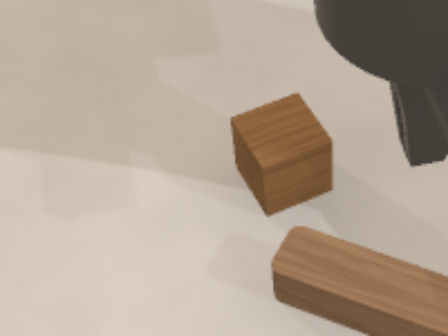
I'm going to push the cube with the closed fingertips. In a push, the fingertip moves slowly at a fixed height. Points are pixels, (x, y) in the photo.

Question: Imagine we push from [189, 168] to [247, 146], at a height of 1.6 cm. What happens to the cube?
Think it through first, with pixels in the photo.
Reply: In the photo, it goes mostly right.
The center of mass is at [282, 154]. Projected to the push's height, it's at [282, 149].
The push's line passes above the center of mass.
Pushing right, above the center of mass, turns it clockwise.
Answer: It slides, and turns clockwise by about 15° (seen from above).
